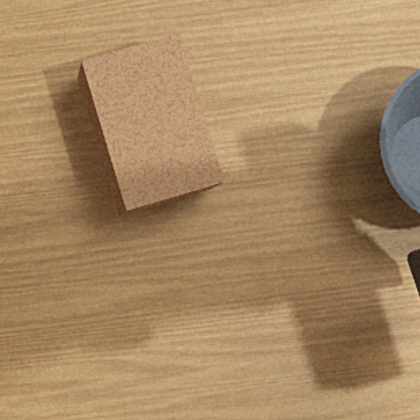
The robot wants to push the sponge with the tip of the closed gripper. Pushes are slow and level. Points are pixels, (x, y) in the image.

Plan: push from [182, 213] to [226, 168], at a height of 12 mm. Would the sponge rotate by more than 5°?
Yes
